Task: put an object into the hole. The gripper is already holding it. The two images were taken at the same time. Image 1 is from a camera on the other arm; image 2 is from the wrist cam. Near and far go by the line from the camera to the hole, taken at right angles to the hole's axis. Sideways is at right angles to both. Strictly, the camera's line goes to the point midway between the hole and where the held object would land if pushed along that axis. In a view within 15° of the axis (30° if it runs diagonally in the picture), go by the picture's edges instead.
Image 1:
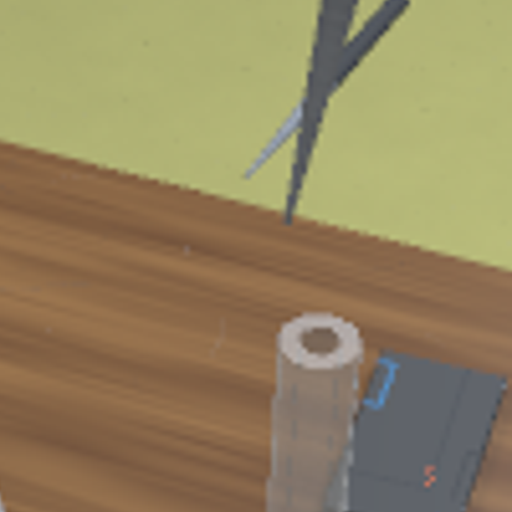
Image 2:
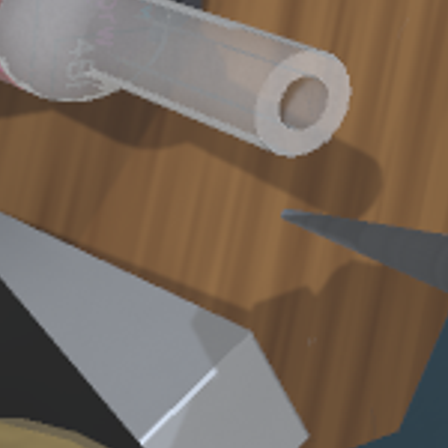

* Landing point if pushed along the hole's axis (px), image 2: (222, 184)
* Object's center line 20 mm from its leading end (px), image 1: (310, 121)
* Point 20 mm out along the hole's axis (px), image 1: (327, 248)
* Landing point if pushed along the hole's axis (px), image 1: (282, 294)
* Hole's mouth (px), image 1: (320, 341)
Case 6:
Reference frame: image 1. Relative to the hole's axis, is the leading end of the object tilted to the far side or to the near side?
Near side
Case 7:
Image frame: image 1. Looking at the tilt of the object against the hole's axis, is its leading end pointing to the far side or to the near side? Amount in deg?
4 degrees to the near side
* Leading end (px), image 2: (286, 214)
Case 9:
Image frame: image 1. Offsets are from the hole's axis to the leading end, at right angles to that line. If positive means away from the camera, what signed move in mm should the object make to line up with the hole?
-12.0 mm
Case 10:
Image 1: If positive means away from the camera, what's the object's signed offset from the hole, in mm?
+12.0 mm
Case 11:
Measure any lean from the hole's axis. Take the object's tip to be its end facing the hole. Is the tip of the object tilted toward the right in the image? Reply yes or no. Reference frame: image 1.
no
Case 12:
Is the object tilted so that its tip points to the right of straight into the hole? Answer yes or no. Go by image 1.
no
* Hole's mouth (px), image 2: (303, 102)
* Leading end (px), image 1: (286, 223)
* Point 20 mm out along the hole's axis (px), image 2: (389, 134)
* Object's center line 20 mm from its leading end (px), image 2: (366, 238)
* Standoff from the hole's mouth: 15.5 mm
